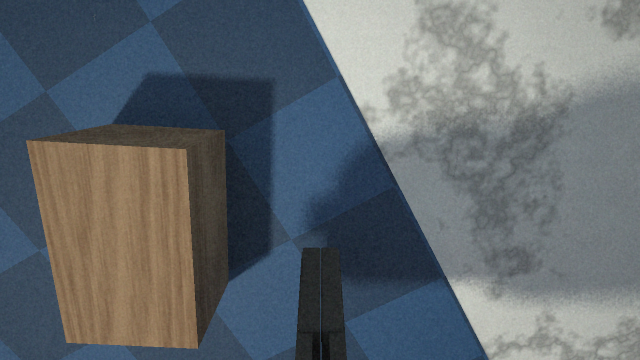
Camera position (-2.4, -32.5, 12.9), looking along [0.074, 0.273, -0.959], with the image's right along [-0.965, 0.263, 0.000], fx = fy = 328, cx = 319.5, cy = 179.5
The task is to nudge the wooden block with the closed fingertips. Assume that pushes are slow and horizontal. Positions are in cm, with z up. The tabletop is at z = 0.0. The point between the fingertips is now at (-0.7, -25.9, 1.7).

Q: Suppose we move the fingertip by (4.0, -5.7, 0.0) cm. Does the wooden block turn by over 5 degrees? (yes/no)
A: yes

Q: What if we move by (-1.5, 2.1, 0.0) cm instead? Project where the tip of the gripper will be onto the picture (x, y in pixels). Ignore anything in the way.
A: (369, 302)

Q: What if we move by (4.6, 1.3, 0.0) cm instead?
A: (221, 321)

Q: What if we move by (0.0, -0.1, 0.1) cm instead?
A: (319, 265)
